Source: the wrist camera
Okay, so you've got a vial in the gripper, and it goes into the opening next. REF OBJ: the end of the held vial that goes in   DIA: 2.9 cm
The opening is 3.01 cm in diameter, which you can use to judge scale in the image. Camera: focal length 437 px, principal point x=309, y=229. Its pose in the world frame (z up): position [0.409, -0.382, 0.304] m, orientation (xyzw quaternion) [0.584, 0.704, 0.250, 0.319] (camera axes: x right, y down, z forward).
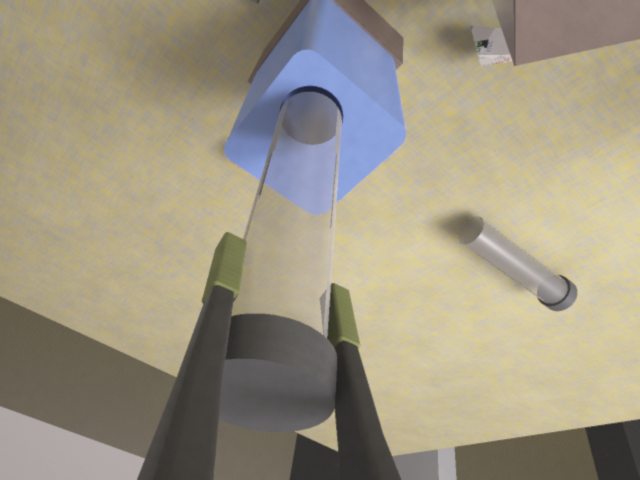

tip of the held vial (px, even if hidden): x=310, y=120
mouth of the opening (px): x=311, y=116
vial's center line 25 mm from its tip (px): x=305, y=149
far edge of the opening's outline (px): x=306, y=144
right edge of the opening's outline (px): x=342, y=122
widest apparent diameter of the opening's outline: 64 px
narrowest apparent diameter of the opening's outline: 59 px
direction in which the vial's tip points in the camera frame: [0.09, -0.67, 0.74]
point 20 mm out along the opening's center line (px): x=307, y=138
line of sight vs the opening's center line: 27 deg
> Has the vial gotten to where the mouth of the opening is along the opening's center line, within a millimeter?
no
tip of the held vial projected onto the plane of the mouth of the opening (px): x=311, y=116
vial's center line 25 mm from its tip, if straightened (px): x=305, y=149
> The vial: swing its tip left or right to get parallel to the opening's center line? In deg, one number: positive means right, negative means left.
0
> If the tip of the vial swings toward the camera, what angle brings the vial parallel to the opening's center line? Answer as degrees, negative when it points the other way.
-1
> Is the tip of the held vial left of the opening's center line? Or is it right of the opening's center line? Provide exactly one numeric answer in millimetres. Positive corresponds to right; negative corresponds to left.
0.0
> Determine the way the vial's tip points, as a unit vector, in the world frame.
[0.09, -0.06, -0.99]
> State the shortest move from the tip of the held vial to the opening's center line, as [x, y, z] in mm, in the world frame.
[0.0, 0.0, 0.0]
